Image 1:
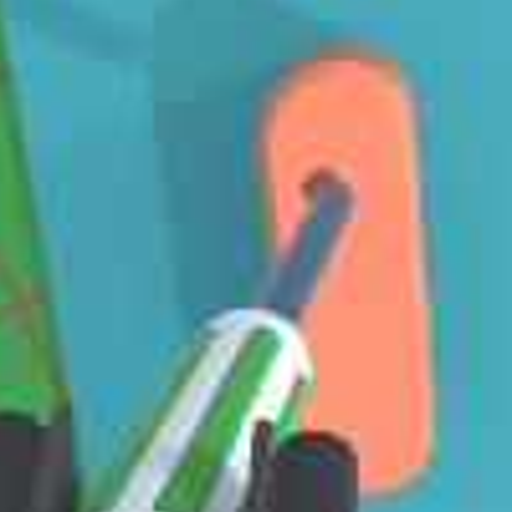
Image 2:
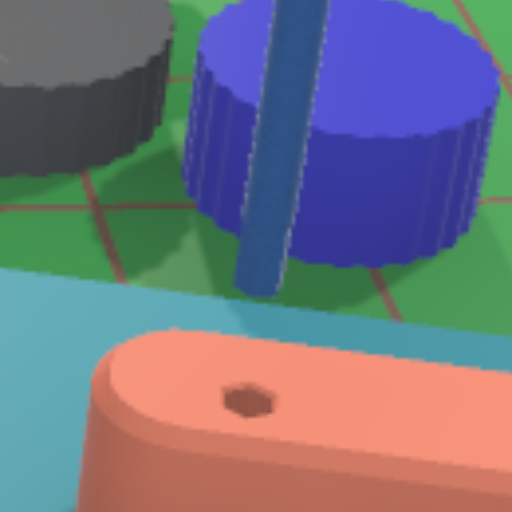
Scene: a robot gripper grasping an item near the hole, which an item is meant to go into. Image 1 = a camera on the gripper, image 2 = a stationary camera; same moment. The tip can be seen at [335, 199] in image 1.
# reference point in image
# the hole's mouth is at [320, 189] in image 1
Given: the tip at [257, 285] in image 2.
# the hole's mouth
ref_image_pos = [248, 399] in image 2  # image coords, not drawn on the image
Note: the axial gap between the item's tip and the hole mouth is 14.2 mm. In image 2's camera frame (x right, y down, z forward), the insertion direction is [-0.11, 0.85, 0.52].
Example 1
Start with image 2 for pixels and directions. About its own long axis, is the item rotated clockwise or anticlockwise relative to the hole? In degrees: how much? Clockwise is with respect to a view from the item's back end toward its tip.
Hard to tell from this view: somewhere between 26° clockwise and 6° anticlockwise. I'd look again from closer, or from another side.

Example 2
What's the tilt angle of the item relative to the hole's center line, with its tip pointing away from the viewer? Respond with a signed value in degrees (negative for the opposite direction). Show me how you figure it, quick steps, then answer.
Tip at [257, 285]
30 mm back along its center line: [290, 73]
If it were straight, that would be at [291, 65]
The difference has a component of 8.2 px toward the viewer
At about 4.21 px/mm, that's 8.2 / 4.21 = 1.9 mm
Its back end leans asin(1.9 / 30) = 4° that way, so its tip points away from the viewer
Answer: 4

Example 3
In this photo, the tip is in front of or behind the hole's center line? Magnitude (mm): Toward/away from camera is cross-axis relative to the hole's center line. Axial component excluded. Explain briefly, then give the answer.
Tip at [257, 285], hole at [248, 399]
Gap along the axis ≈ 14.2 mm
Pushed straight in, it lands at [242, 383]
Its miss has a component of 14.9 px away from the viewer
Scale that way ≈ 4.72 px/mm
Offset = 14.9 / 4.72 = 3.2 mm
Answer: 3.2 mm behind
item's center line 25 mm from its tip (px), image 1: [316, 236]
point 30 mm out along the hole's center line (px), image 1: [309, 230]
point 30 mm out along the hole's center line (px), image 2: [281, 187]
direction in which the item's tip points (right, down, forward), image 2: [-0.10, 0.81, 0.57]
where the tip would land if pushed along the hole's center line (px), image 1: [339, 181]
